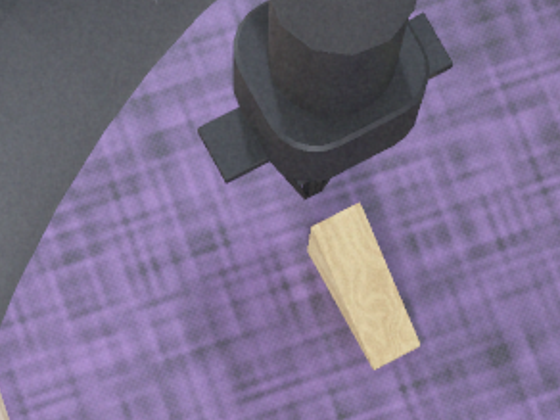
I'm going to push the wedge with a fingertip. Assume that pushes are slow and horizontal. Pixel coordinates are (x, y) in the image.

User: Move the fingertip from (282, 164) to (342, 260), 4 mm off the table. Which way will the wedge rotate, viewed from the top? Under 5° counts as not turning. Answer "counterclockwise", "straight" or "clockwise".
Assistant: straight
